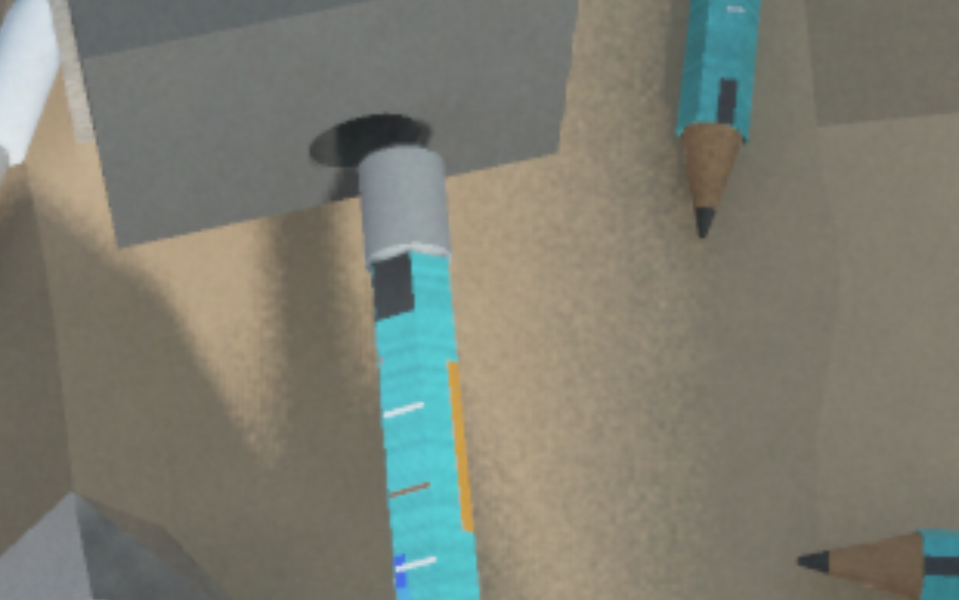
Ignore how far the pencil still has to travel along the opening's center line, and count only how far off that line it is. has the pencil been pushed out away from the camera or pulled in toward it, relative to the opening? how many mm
pulled in toward the camera, 1.8 mm

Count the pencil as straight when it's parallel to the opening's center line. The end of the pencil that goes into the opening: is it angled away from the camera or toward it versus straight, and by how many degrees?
Away from the camera, 2°

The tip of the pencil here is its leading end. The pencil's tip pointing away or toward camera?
away

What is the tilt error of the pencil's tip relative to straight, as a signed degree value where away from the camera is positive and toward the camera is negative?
+2°

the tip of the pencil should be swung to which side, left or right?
left

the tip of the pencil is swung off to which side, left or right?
right

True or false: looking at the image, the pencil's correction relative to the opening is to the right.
False

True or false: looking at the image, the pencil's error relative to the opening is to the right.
True
